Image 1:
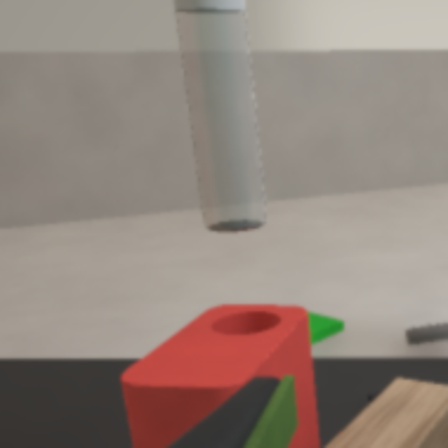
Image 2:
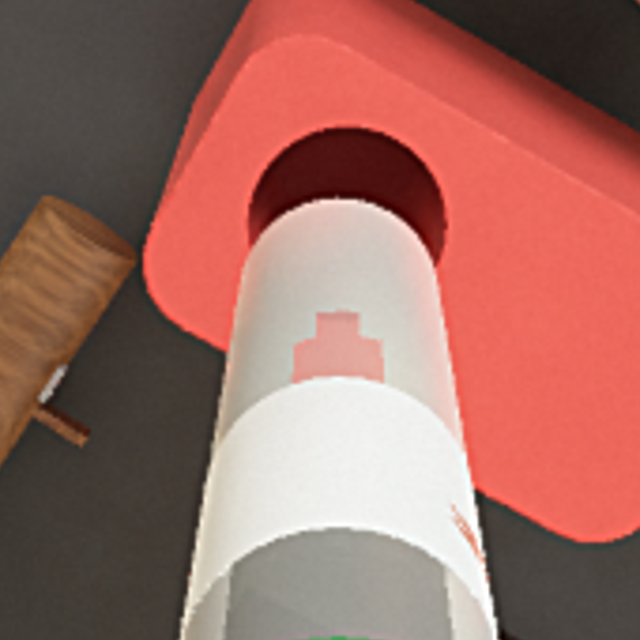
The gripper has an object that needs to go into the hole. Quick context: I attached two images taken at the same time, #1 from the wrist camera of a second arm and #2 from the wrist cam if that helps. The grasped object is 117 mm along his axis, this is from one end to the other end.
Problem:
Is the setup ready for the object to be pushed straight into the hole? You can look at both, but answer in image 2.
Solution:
Yes. It's lined up and straight, so push it straight in.
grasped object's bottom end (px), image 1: (236, 225)
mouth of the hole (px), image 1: (246, 322)
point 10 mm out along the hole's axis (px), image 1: (243, 291)
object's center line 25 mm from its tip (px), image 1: (225, 138)
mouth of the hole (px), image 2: (347, 225)
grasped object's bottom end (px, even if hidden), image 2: (338, 293)
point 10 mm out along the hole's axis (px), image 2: (347, 247)
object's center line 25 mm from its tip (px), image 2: (338, 370)
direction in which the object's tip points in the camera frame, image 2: [0.00, -0.32, 0.95]
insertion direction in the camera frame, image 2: [0.00, -0.32, 0.95]
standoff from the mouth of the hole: 29.9 mm
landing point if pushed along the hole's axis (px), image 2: (338, 222)
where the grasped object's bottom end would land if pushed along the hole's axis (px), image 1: (247, 321)
